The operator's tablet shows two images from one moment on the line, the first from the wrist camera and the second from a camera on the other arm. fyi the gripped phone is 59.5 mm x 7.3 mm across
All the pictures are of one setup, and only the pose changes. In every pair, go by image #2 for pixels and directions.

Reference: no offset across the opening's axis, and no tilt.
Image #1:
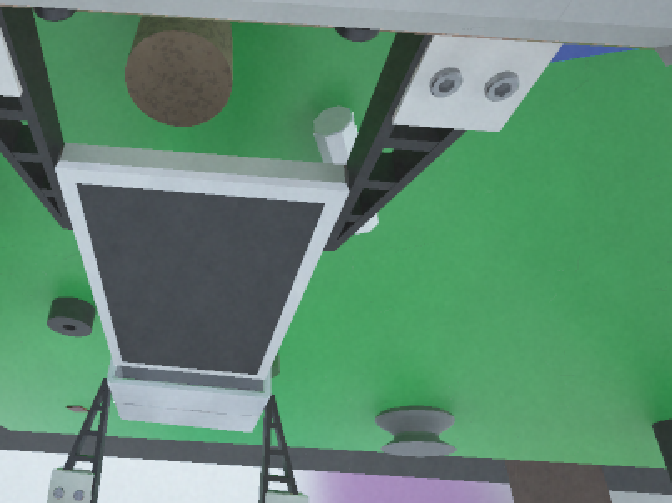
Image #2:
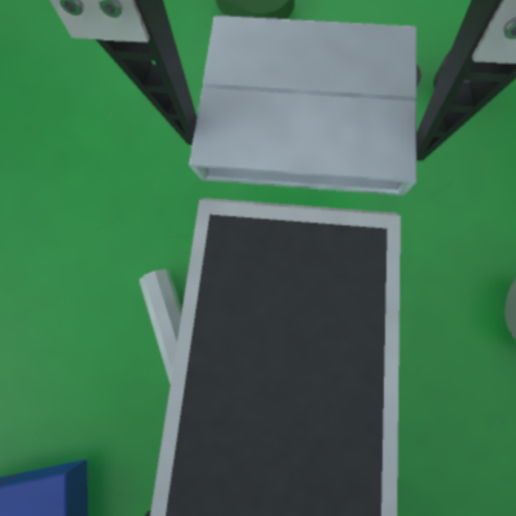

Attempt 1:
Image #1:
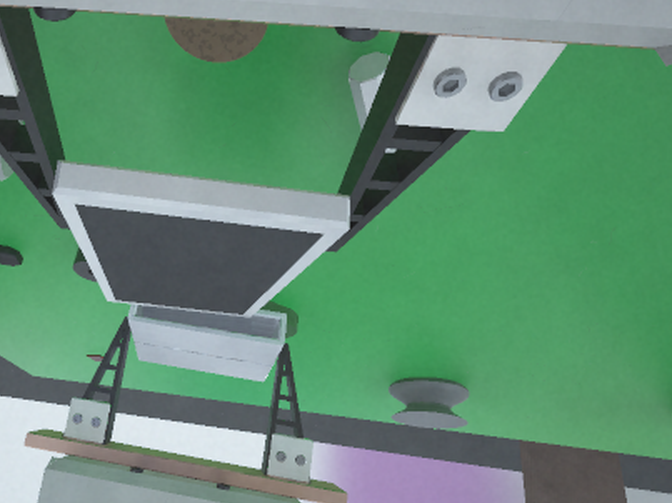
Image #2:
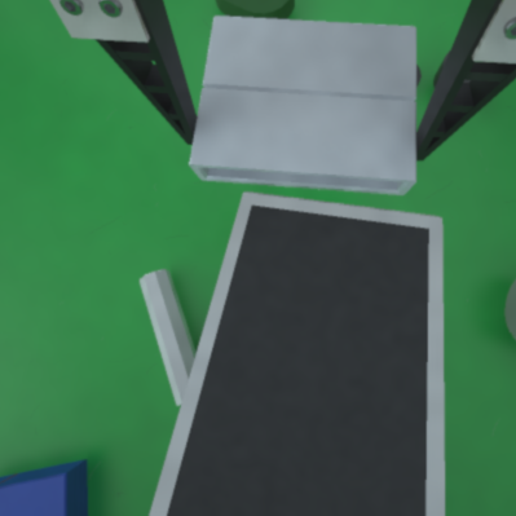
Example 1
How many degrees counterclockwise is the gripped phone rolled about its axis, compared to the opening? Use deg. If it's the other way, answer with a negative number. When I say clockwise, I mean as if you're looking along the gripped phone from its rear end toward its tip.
5
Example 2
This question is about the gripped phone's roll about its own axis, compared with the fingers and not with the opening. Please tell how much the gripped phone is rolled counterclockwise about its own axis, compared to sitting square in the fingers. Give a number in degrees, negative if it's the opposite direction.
0
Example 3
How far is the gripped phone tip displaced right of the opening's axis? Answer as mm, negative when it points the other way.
12.2
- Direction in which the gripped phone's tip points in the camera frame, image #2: [0.19, -0.87, 0.47]

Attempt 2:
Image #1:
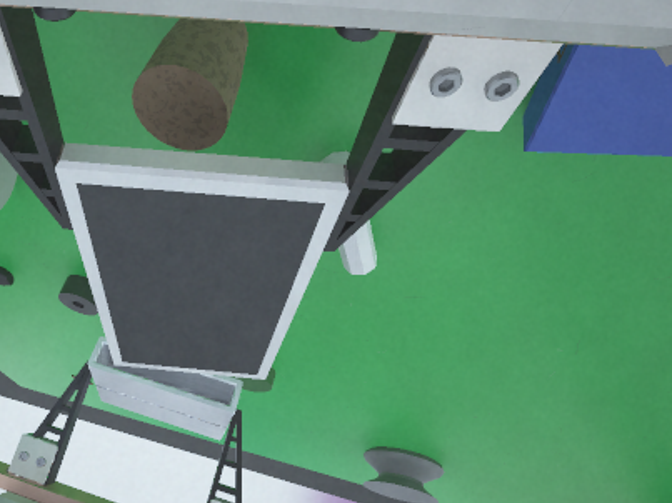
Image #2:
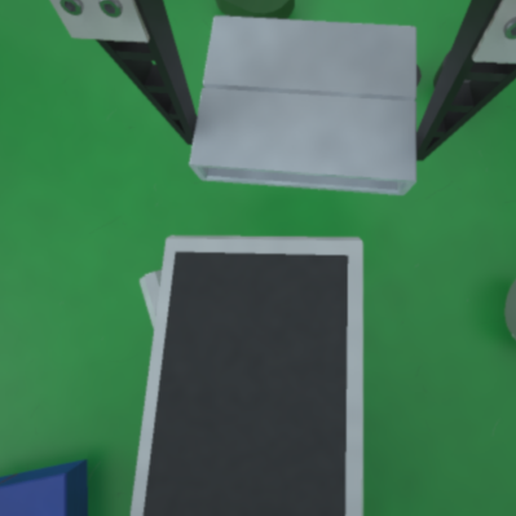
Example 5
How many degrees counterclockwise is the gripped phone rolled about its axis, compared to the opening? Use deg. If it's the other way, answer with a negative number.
12
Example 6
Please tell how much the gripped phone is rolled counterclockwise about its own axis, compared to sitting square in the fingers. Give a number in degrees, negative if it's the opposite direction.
0
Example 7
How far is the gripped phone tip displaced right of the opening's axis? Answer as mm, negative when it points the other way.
-10.3
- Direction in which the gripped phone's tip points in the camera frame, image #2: [0.05, -0.97, 0.24]

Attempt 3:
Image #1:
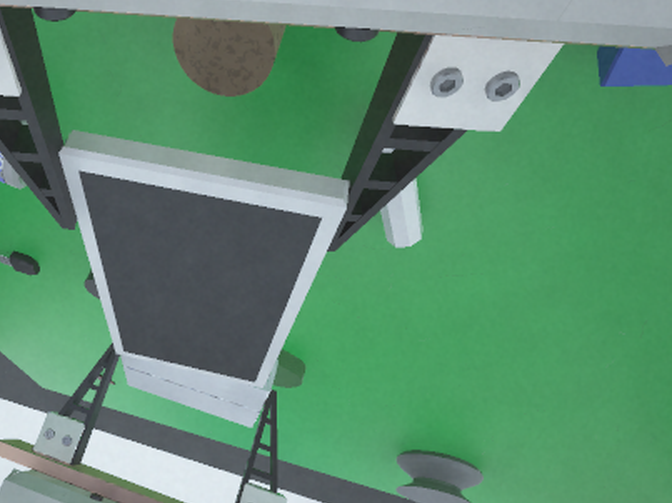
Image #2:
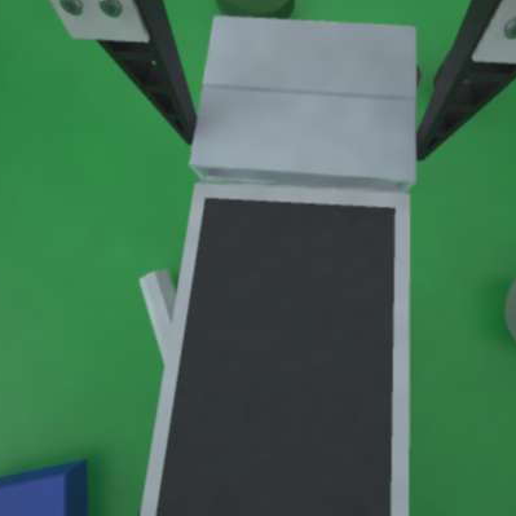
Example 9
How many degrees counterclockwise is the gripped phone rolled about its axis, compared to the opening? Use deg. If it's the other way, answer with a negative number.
5
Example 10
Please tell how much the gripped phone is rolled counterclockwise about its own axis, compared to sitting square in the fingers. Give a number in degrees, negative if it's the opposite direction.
-8
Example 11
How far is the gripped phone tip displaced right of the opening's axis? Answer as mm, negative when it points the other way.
-0.3
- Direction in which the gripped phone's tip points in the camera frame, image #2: [0.09, -0.96, 0.26]

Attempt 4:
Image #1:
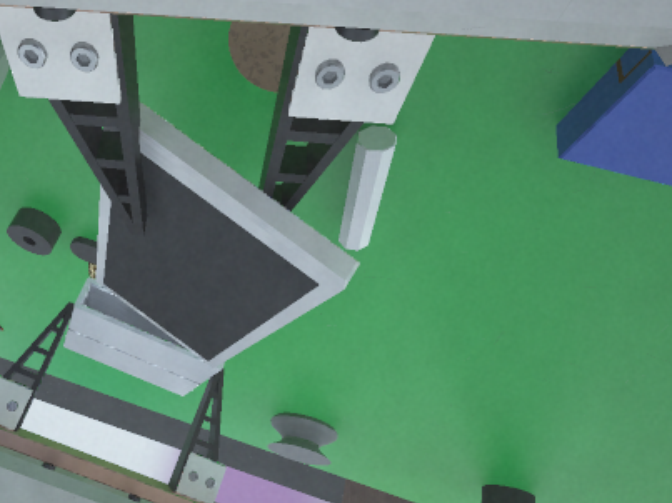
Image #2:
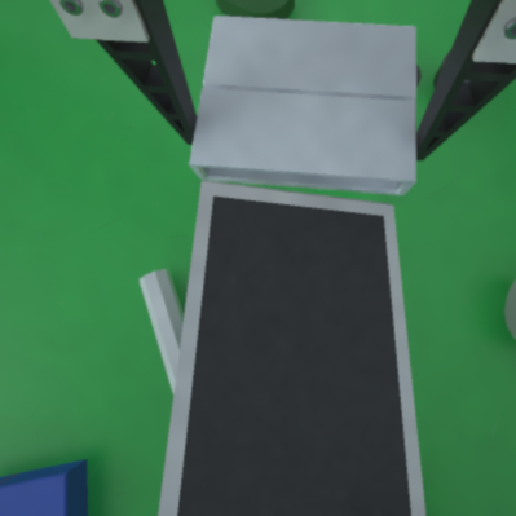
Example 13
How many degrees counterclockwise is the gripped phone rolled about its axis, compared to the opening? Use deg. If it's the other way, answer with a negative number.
-15
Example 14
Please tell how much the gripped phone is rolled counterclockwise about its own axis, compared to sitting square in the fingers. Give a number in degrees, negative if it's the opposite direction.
-29
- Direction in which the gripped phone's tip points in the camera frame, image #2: [0.02, -0.92, 0.40]
